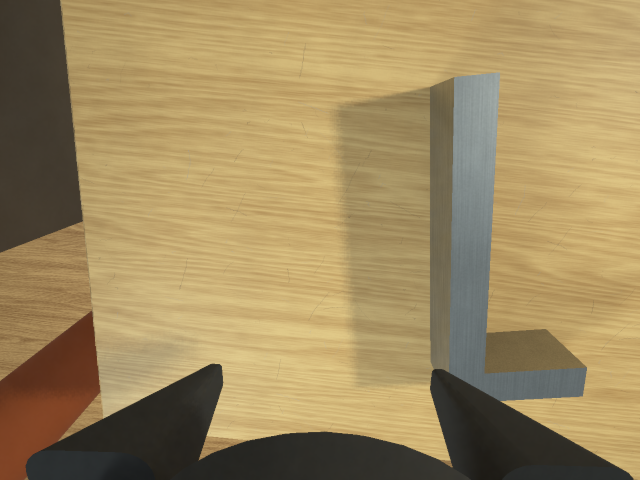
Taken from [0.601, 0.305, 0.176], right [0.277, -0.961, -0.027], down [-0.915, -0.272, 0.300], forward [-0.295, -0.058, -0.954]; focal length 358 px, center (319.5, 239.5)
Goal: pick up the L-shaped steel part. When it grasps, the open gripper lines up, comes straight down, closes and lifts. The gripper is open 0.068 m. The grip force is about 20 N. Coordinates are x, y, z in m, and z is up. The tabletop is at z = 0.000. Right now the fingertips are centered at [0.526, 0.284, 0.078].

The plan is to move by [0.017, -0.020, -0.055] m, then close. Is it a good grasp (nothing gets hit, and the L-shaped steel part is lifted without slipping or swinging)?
No.

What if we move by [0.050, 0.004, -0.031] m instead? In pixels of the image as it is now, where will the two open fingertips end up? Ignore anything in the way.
[263, 209] and [449, 212]

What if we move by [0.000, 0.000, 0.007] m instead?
[216, 389] and [437, 395]

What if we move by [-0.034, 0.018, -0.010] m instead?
[166, 417] and [345, 422]
